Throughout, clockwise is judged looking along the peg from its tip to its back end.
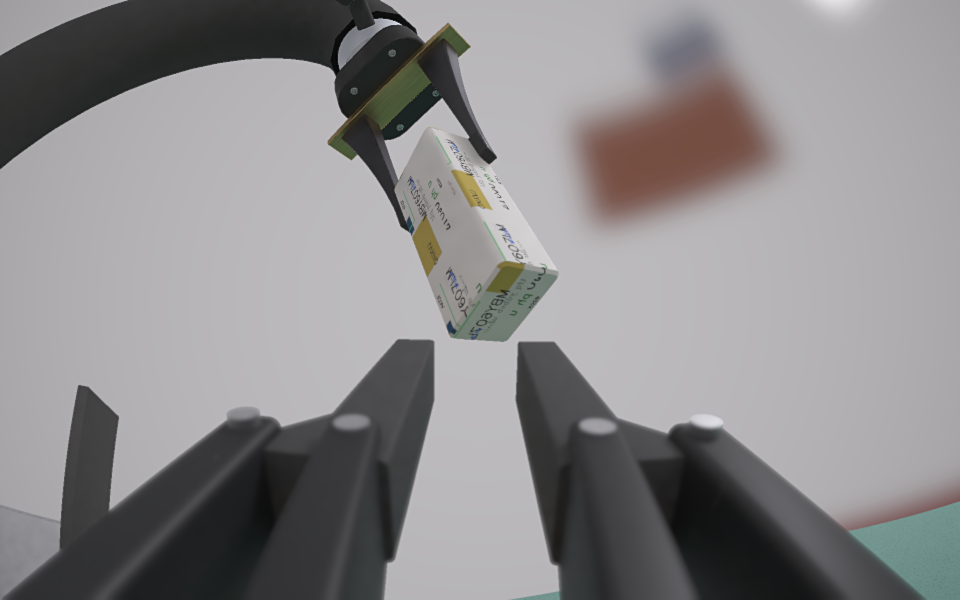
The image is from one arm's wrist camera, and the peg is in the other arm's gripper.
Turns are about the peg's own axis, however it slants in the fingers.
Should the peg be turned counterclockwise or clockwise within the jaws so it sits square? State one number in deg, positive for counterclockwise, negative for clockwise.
-21.1
